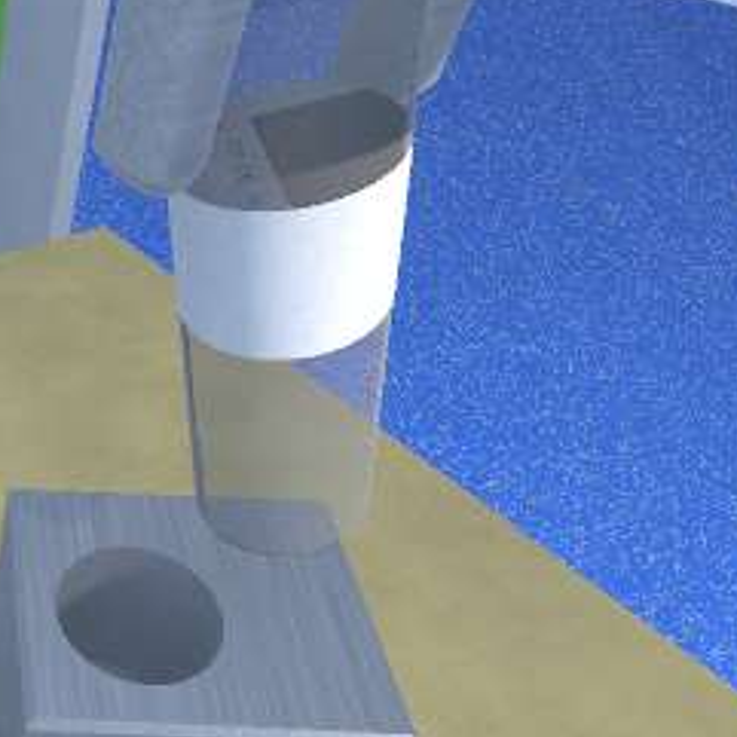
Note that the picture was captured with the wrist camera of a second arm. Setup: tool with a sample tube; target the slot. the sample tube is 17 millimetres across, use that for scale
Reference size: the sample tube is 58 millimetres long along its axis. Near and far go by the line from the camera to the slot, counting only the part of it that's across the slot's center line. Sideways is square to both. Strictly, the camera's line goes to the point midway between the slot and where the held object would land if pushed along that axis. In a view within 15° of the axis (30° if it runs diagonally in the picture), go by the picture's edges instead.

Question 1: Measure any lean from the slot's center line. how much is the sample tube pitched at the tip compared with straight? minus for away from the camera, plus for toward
-10°

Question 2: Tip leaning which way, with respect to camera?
Away from the camera.

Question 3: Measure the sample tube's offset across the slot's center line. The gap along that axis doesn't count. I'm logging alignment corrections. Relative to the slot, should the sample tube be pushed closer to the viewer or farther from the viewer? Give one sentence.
It should be pushed closer to the viewer.

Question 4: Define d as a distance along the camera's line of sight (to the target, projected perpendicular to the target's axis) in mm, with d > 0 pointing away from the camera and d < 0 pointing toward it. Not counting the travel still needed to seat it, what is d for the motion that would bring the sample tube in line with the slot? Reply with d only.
-12.6

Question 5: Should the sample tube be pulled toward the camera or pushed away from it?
pulled

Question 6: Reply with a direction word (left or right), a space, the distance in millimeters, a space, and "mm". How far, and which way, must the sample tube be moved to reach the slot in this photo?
left 8.8 mm

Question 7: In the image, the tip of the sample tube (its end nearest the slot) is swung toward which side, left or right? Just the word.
right

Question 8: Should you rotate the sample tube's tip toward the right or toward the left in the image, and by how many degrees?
Toward the left, 14°
